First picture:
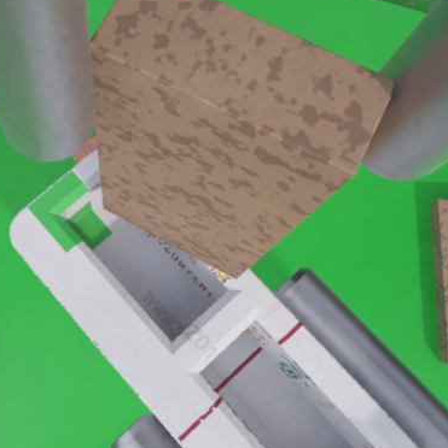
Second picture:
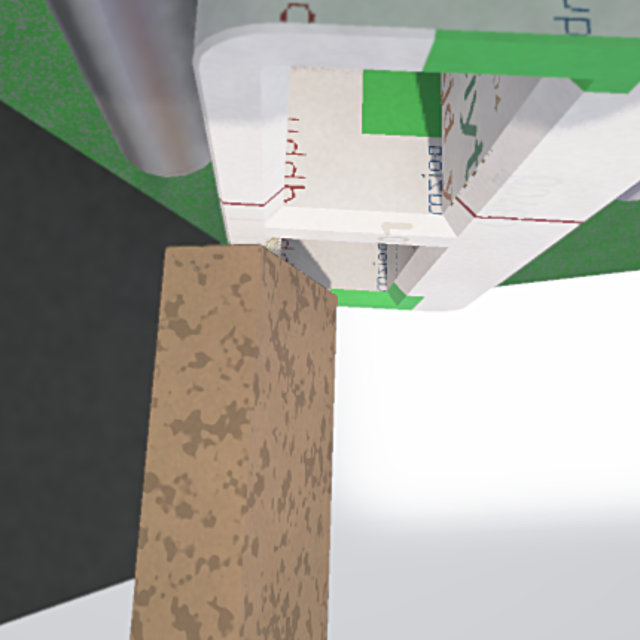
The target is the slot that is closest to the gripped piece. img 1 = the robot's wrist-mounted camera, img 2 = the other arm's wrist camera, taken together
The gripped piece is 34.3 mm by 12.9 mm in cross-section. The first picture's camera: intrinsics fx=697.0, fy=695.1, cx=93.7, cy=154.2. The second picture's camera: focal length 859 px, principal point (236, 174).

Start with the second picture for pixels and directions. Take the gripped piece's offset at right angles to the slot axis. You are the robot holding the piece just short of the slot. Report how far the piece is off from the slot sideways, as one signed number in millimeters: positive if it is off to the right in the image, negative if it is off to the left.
-11.5 mm
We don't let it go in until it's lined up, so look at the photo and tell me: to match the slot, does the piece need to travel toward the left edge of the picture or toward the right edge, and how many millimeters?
Toward the right edge, 11.5 mm
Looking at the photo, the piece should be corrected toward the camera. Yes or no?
No
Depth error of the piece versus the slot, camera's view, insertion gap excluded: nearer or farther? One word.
nearer
